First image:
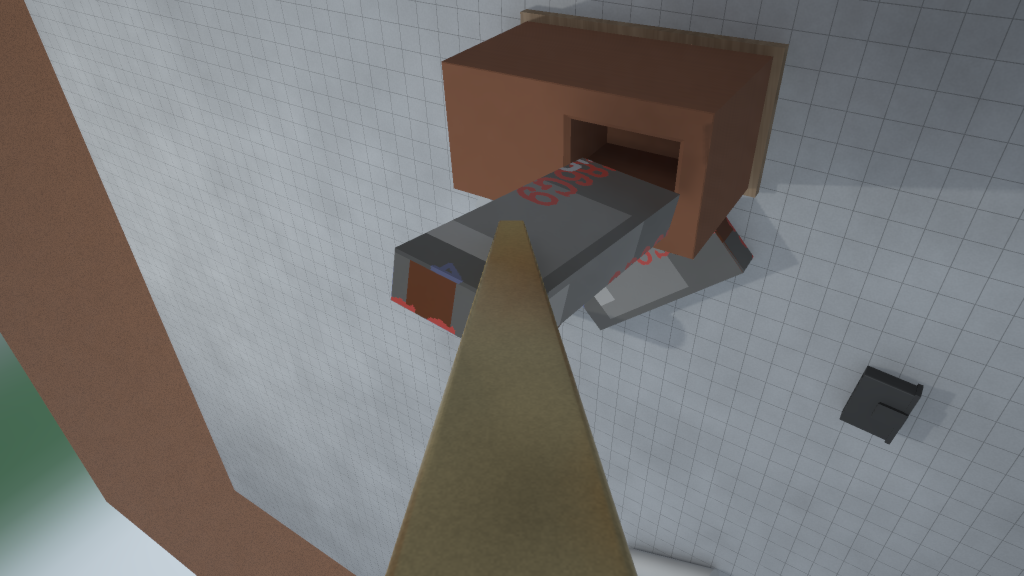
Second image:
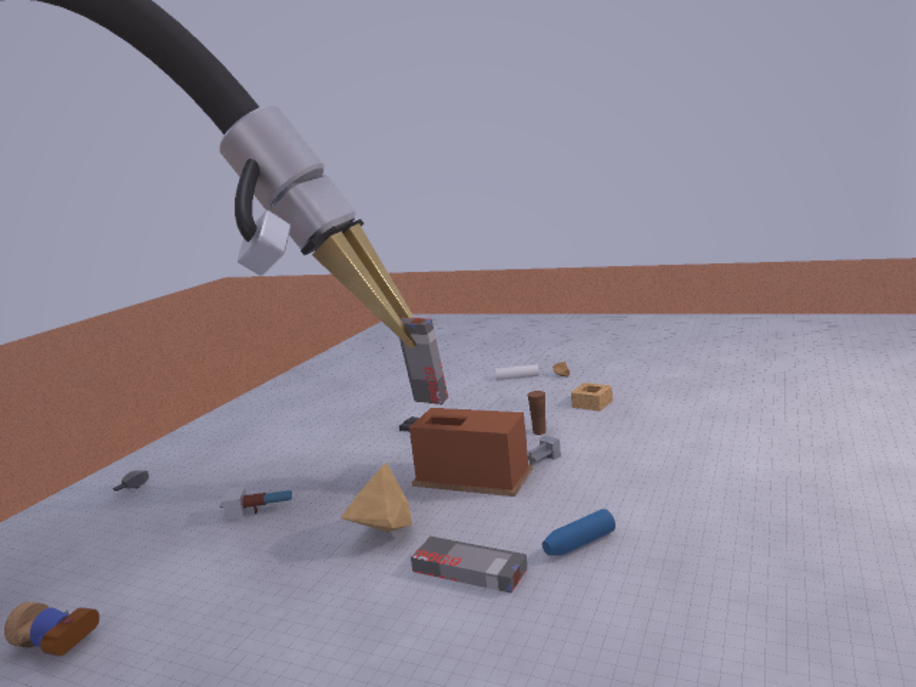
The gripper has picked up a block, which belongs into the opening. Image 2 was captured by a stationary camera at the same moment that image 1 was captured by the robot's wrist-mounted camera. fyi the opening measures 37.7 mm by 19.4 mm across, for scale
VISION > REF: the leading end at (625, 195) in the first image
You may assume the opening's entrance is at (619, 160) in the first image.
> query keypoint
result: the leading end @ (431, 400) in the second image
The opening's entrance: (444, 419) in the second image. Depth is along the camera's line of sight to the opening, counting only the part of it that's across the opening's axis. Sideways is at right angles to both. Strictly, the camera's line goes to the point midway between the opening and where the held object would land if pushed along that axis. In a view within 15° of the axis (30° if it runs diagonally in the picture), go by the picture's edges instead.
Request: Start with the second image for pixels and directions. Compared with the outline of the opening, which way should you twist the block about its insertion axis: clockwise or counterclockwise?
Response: Twist it counterclockwise.
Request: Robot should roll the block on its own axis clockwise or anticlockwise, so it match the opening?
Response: anticlockwise
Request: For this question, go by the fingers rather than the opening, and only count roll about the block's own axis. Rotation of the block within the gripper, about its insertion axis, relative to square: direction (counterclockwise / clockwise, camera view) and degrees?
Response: clockwise, 7°
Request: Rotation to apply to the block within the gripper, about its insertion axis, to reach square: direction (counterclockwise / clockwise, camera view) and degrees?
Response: counterclockwise, 7°
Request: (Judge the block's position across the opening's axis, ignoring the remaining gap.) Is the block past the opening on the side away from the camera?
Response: Yes
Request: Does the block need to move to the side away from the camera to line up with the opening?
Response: No
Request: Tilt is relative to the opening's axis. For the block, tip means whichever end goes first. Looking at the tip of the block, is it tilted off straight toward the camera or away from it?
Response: Away
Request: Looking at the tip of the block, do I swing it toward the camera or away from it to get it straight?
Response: Toward
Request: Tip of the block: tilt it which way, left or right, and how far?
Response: 5° to the left
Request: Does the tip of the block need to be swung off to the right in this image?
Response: No.
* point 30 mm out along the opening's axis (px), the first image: (573, 200)
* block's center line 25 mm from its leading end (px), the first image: (586, 220)
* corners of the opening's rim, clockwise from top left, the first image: (568, 120), (678, 144), (671, 201), (567, 174)
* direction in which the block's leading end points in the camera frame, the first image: [0.54, -0.37, 0.76]
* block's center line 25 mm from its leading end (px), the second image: (426, 377)
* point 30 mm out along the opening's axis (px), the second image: (441, 390)
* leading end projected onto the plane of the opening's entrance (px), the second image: (433, 419)
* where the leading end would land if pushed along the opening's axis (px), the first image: (653, 168)
